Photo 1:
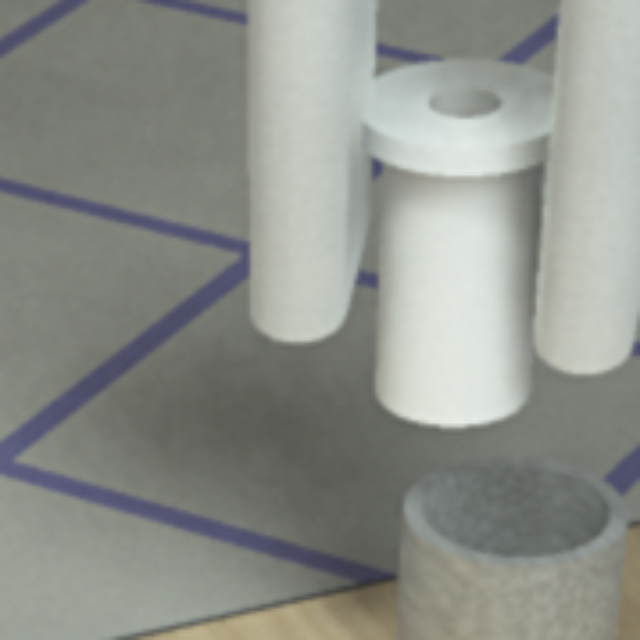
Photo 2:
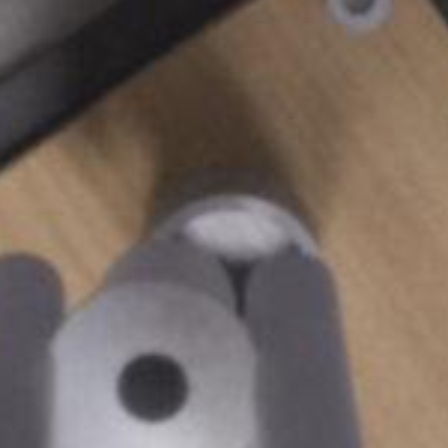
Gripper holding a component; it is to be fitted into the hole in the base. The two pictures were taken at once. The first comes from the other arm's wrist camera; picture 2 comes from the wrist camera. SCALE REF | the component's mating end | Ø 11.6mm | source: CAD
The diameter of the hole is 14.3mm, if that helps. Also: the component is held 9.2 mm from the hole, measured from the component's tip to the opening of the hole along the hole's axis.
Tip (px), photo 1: (452, 389)
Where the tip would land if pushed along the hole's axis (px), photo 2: (167, 280)
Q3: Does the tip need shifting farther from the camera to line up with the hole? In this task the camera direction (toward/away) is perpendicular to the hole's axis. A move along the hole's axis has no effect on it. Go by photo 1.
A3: No
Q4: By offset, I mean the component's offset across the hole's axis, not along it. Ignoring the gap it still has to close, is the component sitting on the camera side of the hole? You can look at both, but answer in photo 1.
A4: No
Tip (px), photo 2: (165, 307)
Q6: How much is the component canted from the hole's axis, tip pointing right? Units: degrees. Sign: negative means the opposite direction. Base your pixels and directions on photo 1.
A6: 1
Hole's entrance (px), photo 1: (515, 510)
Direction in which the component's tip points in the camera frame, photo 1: [0.05, 0.77, 0.63]
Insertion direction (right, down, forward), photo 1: [0.03, 0.77, 0.63]
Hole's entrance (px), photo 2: (231, 291)
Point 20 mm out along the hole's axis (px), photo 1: (536, 267)
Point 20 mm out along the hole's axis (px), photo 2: (235, 355)
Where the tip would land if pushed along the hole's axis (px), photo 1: (445, 497)
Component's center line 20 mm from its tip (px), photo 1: (463, 136)
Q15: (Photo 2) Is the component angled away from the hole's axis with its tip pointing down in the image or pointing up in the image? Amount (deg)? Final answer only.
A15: 0°
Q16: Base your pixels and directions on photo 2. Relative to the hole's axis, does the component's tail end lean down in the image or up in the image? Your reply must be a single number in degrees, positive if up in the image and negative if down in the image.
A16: 0
